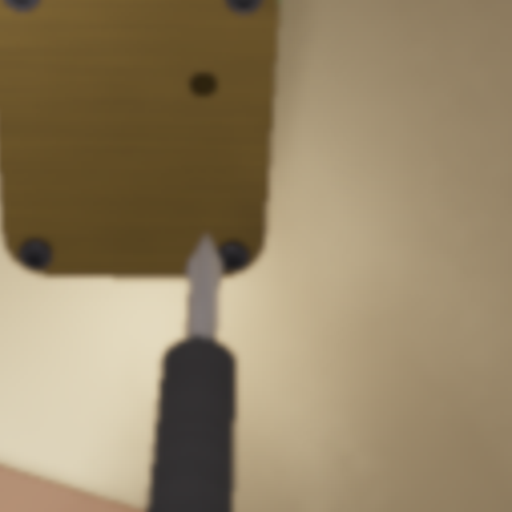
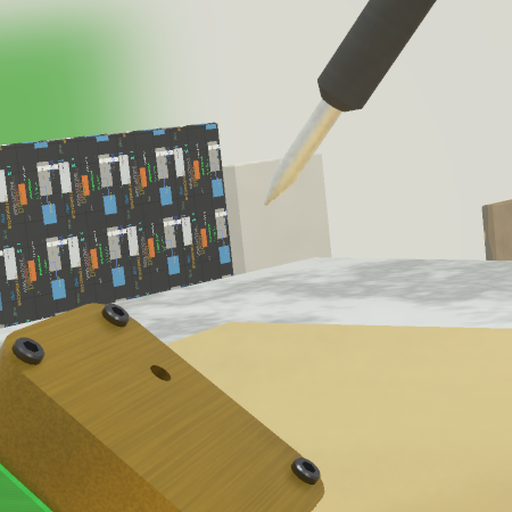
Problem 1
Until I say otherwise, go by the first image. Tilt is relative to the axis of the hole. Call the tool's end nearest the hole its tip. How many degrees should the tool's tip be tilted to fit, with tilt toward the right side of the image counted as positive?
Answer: -3°
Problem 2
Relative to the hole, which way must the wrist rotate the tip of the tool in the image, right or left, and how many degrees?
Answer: Left, 3 degrees
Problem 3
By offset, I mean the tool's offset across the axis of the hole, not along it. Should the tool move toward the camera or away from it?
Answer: away
